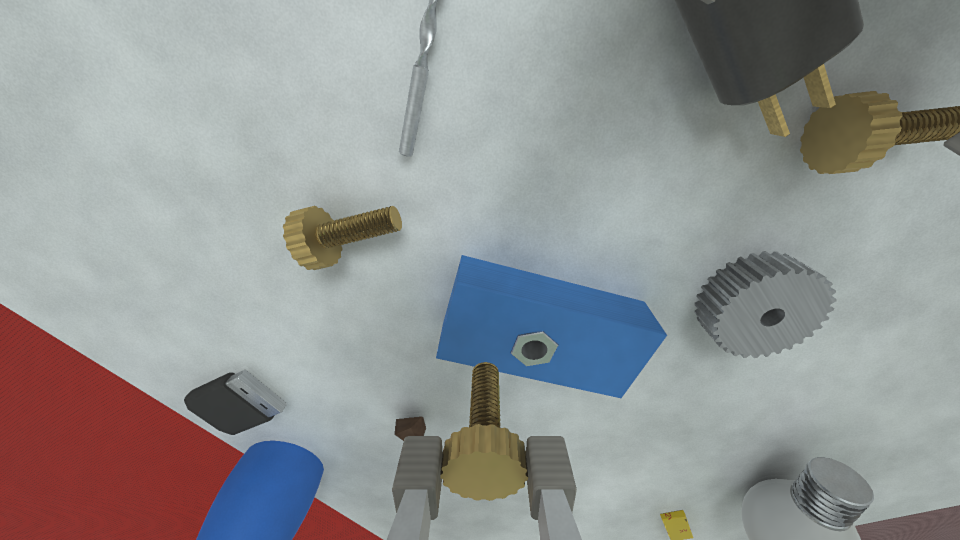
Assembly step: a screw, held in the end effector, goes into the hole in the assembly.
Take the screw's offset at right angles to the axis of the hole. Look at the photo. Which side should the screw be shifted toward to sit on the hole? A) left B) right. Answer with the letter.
B
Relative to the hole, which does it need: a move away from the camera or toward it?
away
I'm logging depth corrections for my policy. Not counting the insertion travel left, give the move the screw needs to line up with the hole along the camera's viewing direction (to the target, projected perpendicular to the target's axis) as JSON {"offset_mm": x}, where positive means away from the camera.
{"offset_mm": 6.1}
